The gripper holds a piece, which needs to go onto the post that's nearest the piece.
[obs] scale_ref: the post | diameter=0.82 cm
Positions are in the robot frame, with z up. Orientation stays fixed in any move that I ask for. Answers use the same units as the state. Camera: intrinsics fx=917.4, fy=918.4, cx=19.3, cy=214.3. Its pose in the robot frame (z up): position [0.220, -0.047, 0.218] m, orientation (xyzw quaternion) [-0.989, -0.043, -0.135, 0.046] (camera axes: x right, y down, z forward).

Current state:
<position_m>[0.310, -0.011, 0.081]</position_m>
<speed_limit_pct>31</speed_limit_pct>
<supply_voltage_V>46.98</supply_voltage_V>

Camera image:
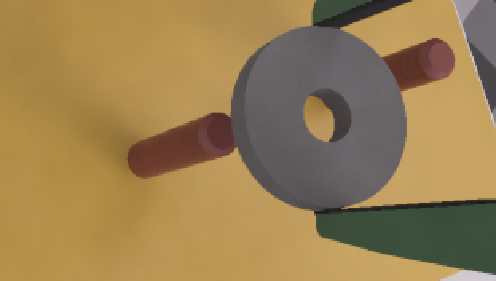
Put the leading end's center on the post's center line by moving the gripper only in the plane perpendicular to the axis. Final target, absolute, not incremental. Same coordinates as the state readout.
[0.299, -0.013, 0.081]
